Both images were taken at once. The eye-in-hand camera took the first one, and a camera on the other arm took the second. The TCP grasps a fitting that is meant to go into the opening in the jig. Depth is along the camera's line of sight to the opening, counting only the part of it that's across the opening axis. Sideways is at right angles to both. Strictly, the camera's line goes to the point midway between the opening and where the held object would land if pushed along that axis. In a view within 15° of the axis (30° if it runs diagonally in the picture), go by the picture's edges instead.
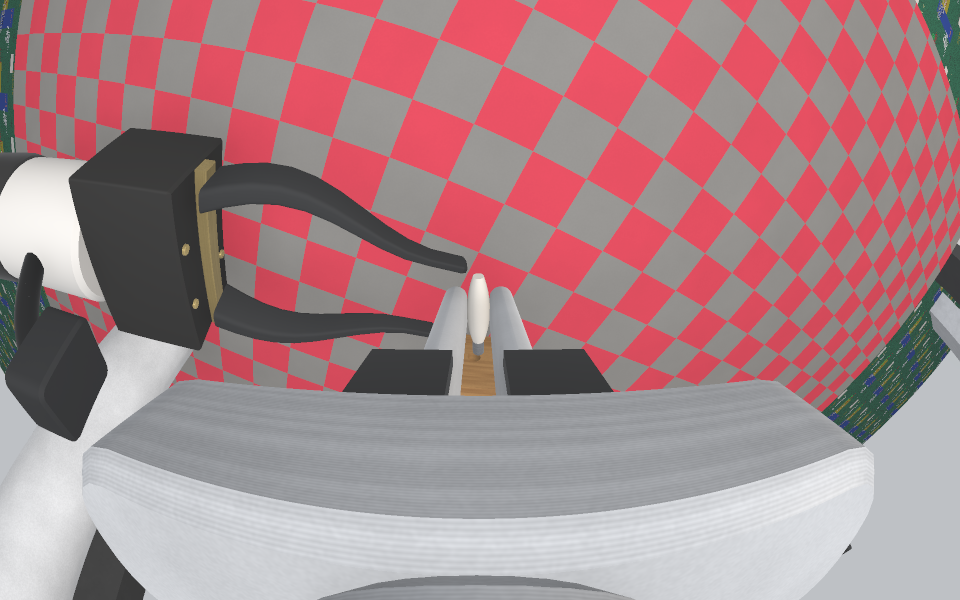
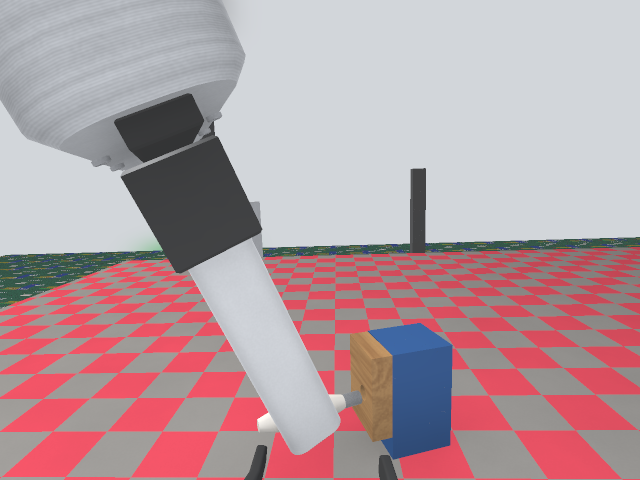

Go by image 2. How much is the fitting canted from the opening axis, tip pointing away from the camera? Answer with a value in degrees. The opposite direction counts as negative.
6
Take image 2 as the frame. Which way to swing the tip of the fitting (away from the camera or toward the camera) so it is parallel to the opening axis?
toward
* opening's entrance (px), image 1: (473, 356)
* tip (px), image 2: (359, 396)
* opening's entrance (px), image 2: (363, 392)
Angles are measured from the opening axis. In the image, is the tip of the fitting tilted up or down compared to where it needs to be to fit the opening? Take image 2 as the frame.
up
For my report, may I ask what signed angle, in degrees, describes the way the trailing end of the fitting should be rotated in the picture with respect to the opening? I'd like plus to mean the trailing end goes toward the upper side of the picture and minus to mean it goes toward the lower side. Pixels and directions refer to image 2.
+4°
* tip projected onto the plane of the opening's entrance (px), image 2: (361, 396)
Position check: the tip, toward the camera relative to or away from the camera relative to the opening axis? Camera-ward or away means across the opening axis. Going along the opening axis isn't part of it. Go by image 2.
away
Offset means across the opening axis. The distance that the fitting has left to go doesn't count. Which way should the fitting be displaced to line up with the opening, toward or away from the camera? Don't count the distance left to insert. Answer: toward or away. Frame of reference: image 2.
toward
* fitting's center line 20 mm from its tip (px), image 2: (318, 408)
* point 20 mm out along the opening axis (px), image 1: (478, 328)
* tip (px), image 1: (478, 351)
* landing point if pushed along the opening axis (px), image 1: (478, 353)
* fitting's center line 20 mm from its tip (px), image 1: (478, 322)
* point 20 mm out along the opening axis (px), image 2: (320, 401)
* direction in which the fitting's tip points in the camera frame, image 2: [0.93, -0.10, 0.37]
